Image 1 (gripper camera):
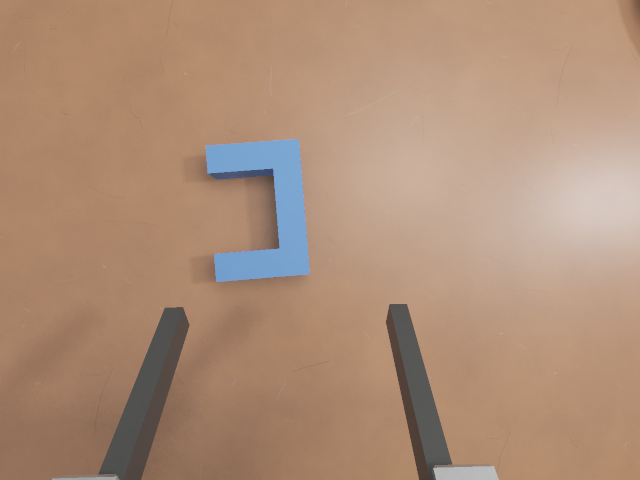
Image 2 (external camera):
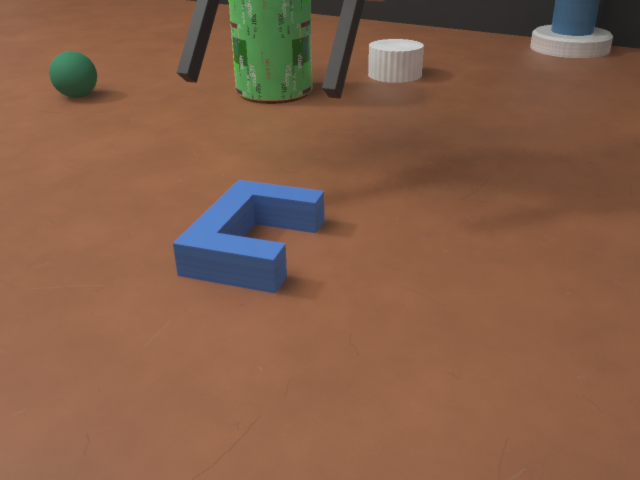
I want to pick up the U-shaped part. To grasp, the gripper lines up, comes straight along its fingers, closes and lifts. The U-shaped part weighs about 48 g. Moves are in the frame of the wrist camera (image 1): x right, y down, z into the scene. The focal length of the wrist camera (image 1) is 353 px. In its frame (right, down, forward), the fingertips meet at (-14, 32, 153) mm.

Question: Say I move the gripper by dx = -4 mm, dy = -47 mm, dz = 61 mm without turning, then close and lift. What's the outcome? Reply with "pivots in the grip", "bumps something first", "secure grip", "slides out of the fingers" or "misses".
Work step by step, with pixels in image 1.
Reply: Open fingertips: (218, 216) and (361, 214)
Their height above the table: 16 mm
Way in: clear.
The fingers overlap it by 10 mm from their tips.
Width at the pads: 17 mm
Once gripped, the pads press on it head-on.
Weight: about 48 g
Center of mass: (269, 210)
The pads can hold that.
Answer: secure grip

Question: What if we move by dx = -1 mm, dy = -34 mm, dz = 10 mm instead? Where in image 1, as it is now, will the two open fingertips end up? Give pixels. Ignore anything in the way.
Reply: (193, 236) and (381, 234)

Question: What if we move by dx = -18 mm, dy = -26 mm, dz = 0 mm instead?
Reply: (144, 255) and (346, 253)

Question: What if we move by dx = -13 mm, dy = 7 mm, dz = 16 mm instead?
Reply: (171, 322) and (353, 319)

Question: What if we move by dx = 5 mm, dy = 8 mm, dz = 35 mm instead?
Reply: (220, 316) and (383, 313)
